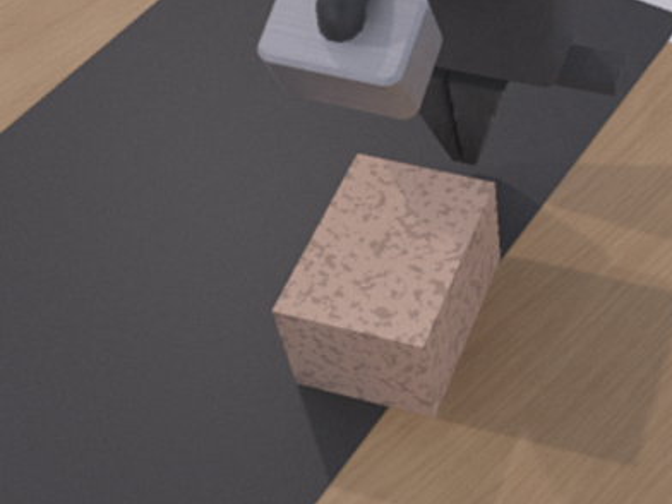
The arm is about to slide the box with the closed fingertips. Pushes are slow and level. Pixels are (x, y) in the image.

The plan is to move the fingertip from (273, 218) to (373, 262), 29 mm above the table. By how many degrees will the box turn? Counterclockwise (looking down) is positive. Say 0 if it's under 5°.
0
